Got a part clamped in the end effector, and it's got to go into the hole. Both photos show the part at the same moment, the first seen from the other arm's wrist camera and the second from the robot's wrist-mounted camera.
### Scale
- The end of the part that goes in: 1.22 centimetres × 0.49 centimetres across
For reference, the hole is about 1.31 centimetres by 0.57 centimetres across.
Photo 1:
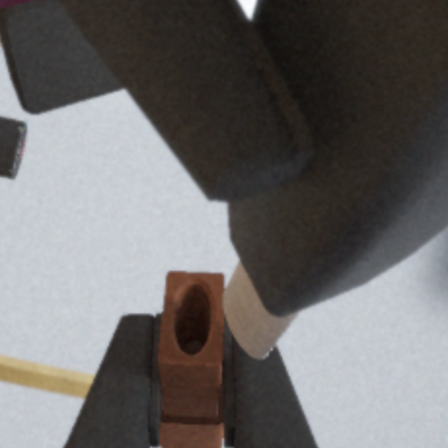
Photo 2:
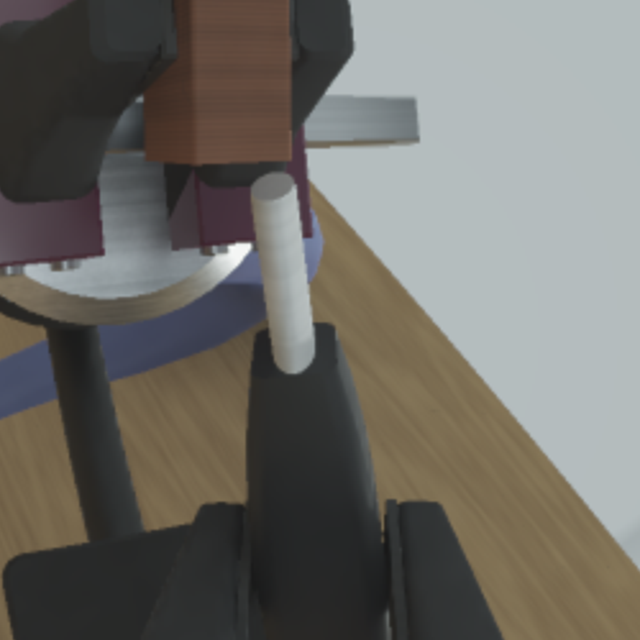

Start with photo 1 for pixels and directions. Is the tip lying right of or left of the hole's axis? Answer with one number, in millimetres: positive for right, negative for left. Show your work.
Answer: Tip at (244, 324), hole at (193, 316)
Gap along the axis ≈ 3.1 mm
Pushed straight in, it lands at (242, 334)
Its miss has a component of 51.0 px right
Scale that way ≈ 6.56 px/mm
Offset = 51.0 / 6.56 = 7.8 mm
=> +7.8
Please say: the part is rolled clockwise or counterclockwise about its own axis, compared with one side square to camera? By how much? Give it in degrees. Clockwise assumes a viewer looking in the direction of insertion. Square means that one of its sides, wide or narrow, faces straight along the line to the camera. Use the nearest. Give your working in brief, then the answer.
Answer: Across its tip, its midline runs from (228, 292) to (260, 357)
Square to the camera, that would run from (211, 304) to (276, 343)
So it's rolled about 36° clockwise
=> clockwise, 36 deg
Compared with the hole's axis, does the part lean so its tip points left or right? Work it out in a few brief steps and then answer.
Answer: Tip at (244, 324)
50 mm back along its center line: (382, 83)
If it were straight, that would be at (276, 26)
The difference has a component of 101.1 px right
At about 11.49 px/mm, that's 101.1 / 11.49 = 8.8 mm
Its tail end leans asin(8.8 / 50) = 10° that way, so its tip points left
=> left
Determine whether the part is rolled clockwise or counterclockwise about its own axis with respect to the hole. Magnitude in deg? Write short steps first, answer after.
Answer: Across its tip, its midline runs from (228, 292) to (260, 357)
Matched to the hole, that would run from (245, 290) to (243, 360)
So it's rolled about 27° counterclockwise
=> counterclockwise, 27 deg
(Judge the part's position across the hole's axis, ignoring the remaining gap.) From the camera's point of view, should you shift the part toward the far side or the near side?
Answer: The far side
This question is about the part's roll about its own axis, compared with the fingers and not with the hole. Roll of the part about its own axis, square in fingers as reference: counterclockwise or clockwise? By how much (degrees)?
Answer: clockwise, 1 deg
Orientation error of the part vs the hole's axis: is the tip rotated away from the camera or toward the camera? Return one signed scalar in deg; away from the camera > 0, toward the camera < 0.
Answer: +7
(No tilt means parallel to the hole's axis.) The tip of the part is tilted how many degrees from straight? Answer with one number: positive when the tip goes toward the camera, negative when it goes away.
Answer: -7°
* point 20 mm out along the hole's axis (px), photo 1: (192, 235)
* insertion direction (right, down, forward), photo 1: [0.02, 0.70, 0.71]
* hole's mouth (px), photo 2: (213, 160)
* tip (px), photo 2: (272, 185)
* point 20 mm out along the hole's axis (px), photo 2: (219, 355)
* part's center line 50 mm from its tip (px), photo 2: (321, 551)
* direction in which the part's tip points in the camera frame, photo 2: [-0.11, -0.90, -0.42]
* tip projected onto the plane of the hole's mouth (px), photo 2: (272, 156)
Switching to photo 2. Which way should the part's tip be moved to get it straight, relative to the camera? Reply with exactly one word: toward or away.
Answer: away
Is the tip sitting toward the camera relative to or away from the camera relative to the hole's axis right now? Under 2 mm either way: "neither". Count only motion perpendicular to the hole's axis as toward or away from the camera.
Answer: away
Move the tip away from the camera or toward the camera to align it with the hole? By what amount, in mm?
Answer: toward, 5.7 mm
